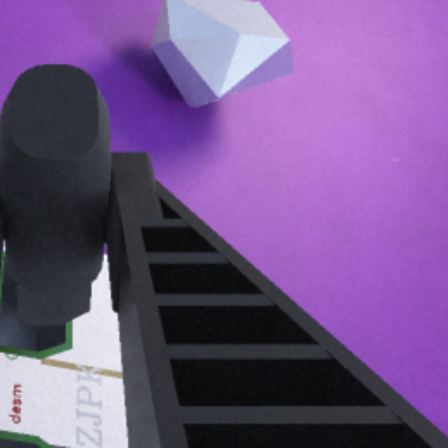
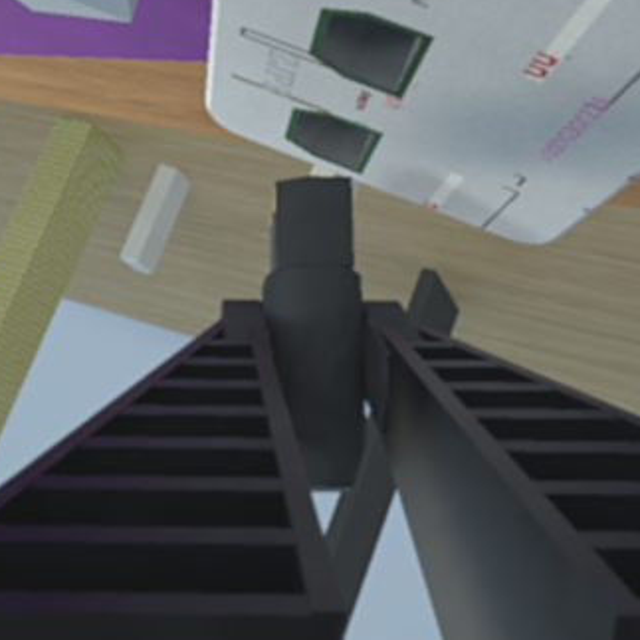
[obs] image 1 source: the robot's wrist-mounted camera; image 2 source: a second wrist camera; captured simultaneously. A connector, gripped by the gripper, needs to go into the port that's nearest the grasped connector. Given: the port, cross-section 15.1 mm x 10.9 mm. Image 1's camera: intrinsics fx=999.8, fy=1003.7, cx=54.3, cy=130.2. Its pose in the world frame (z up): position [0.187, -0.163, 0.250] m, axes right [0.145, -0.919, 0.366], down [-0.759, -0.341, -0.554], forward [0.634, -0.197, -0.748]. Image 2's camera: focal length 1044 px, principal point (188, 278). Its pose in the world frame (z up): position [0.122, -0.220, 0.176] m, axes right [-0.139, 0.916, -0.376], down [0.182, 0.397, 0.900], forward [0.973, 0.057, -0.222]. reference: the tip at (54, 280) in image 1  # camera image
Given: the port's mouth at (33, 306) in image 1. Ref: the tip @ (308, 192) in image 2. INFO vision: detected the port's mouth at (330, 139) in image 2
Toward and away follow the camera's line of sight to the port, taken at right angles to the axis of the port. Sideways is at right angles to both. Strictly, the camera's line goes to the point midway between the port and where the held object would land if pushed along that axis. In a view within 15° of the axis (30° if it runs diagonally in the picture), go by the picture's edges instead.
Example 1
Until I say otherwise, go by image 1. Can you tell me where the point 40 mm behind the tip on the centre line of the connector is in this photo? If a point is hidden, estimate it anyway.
(54, 123)
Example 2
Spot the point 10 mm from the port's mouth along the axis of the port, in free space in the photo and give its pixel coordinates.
(57, 277)
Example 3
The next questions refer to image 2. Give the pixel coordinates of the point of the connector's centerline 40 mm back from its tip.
(313, 470)
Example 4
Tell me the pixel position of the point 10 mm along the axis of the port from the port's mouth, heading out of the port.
(306, 199)
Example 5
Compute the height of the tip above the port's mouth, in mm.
9 mm
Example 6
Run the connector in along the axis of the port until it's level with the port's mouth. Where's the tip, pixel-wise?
(329, 139)
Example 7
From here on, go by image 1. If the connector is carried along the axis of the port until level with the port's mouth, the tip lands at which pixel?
(33, 305)
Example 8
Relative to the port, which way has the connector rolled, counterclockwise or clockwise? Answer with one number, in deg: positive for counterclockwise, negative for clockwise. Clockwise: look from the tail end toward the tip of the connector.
+1
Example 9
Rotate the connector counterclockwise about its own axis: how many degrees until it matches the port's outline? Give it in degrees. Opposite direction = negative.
-1
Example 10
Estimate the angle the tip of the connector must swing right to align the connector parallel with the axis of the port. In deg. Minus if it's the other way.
-17
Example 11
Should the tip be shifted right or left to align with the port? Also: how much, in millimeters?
0 mm
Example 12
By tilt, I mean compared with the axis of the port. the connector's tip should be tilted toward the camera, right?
yes
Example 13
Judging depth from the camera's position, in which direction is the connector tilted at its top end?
Toward the camera's position
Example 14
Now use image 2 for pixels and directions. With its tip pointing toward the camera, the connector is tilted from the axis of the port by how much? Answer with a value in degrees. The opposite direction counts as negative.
-1
